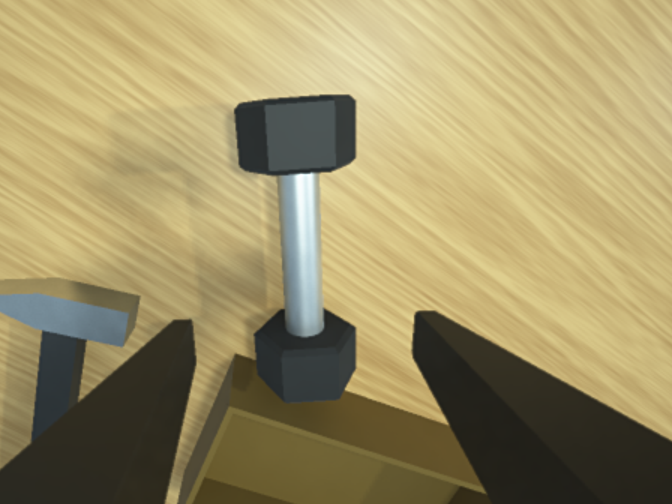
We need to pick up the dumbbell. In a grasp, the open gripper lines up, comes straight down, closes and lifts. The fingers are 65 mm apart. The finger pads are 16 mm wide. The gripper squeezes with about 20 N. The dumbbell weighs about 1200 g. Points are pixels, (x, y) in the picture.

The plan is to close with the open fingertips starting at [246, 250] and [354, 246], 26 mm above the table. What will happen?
It's held firmly, and lifts cleanly.
